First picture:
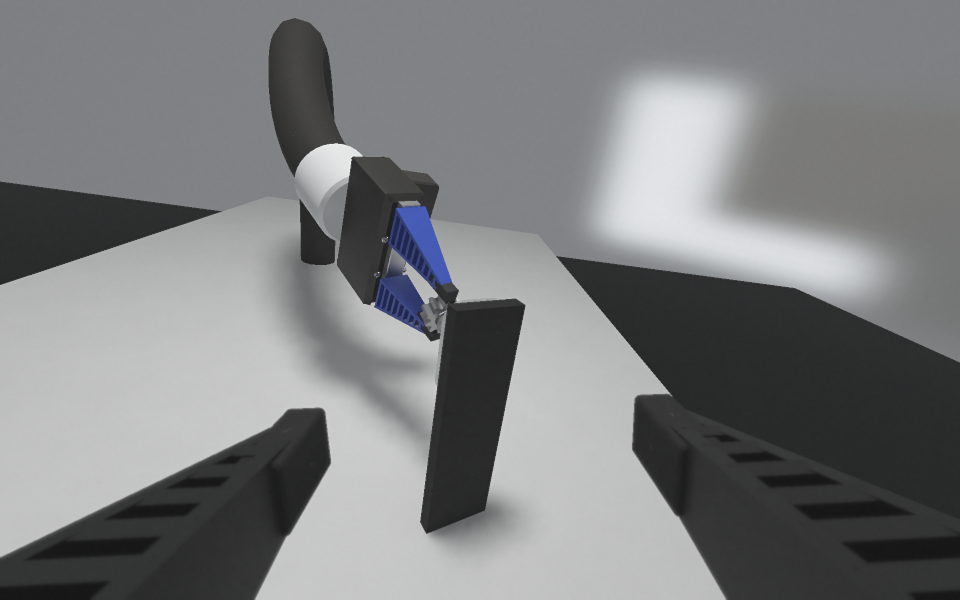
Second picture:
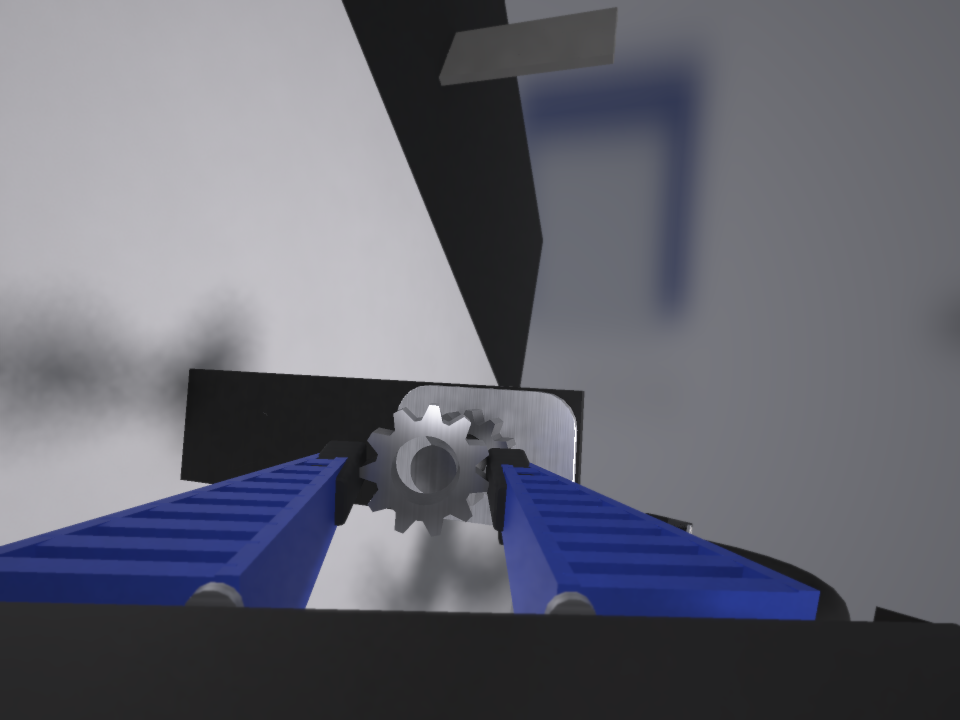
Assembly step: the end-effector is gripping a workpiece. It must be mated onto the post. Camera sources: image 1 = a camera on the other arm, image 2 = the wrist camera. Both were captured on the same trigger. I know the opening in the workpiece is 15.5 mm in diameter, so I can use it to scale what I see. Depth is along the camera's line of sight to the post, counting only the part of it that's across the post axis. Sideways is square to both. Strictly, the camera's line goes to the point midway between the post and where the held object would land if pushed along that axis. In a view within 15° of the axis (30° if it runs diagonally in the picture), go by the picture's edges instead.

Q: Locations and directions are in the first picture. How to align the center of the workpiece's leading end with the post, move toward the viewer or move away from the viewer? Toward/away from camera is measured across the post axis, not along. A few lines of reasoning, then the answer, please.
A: The first picture: leading end at (445, 318), post at (445, 323)
The second picture: leading end at (427, 462), post at (433, 470)
Let g be the gap along the axis, d the offset away from the first picture's camera, and s the offset downward in the first picture
s ≈ -2.7 mm
In the first picture it looks 2.4 mm out along the axis: 0.61 g - 0.79 d - 0.01 s = 2.4
In the second picture it looks -2.4 mm across the axis (down is positive): -0.97 d + 0.26 s = -2.4
Solving: g = 6.2 mm, d = 1.8 mm
So: Toward
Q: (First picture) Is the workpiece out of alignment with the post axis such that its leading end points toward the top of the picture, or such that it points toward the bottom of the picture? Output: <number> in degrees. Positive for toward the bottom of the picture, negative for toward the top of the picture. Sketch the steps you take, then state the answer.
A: Leading end at (445, 318)
10 mm back along its center line: (440, 308)
If it were straight, that would be at (439, 312)
The difference has a component of 3.6 px toward the top of the picture
At about 1.4 px/mm, that's 3.6 / 1.4 = 2.6 mm
Its rear end leans asin(2.6 / 10) = 15° that way, so its leading end points toward the bottom of the picture
So: 15
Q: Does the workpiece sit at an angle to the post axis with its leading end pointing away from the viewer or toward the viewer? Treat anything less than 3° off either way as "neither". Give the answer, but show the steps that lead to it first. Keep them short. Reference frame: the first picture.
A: Leading end at (445, 318)
10 mm back along its center line: (440, 308)
If it were straight, that would be at (439, 312)
The difference has a component of 2.6 px toward the viewer
At about 1.13 px/mm, that's 2.6 / 1.13 = 2.3 mm
Its rear end leans asin(2.3 / 10) = 13° that way, so its leading end points away from the viewer
So: Away
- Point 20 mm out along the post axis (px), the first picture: (433, 312)
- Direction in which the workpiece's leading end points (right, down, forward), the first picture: [0.44, 0.68, -0.59]
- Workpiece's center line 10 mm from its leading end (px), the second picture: (425, 469)
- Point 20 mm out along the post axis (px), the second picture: (399, 484)
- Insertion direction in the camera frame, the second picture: [0.28, 0.06, 0.96]
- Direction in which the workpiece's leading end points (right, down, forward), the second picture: [-0.07, 0.04, 1.00]
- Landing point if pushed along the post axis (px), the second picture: (436, 458)
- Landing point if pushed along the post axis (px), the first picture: (449, 322)
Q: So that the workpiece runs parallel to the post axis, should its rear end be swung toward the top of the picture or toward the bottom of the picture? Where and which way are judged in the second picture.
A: Up
